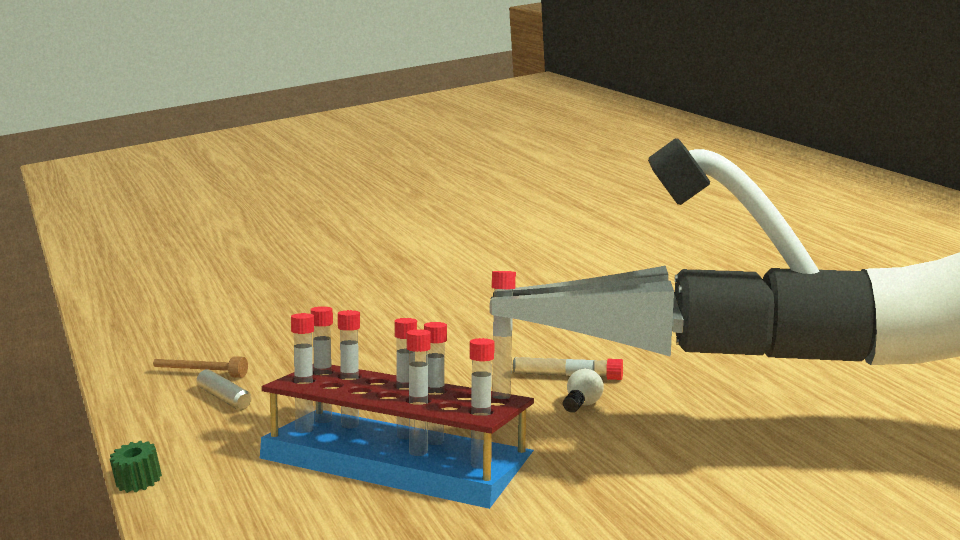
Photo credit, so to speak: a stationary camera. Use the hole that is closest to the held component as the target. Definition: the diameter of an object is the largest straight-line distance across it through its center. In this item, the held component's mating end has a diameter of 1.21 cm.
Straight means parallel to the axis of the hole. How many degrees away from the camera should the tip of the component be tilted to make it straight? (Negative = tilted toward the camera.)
8°

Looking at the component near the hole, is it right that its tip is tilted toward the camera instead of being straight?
Yes
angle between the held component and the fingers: 91 degrees
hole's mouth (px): [496, 401]
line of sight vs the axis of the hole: 71 degrees
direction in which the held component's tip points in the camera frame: [-0.02, 1.00, 0.07]
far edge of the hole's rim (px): [496, 397]
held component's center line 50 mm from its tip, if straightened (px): [502, 321]
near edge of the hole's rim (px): [496, 404]
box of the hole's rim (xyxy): [484, 397, 508, 404]
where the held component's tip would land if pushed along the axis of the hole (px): [501, 401]
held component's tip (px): [501, 397]

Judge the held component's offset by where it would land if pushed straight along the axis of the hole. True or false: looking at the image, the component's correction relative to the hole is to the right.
False

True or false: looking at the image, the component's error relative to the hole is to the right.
True
